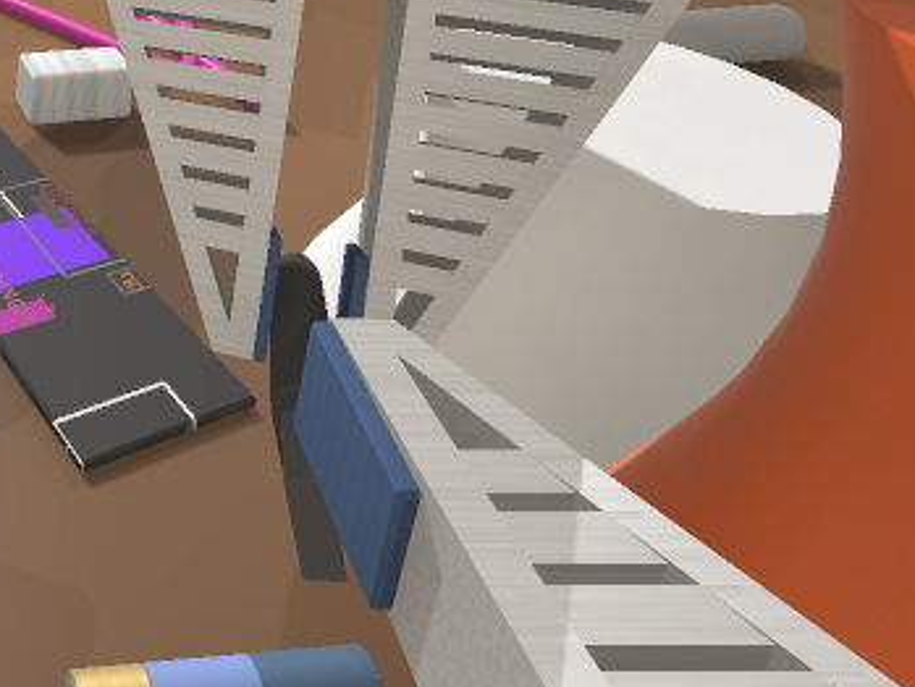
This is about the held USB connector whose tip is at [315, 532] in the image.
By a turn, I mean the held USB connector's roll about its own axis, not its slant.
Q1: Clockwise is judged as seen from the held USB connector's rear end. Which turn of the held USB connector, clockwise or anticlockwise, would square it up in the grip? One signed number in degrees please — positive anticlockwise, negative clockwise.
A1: 18

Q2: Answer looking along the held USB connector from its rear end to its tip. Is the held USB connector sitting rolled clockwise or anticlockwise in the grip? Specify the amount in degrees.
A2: Clockwise, 18 degrees

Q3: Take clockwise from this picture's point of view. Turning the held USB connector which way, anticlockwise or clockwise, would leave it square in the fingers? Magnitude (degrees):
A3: Clockwise, 18 degrees
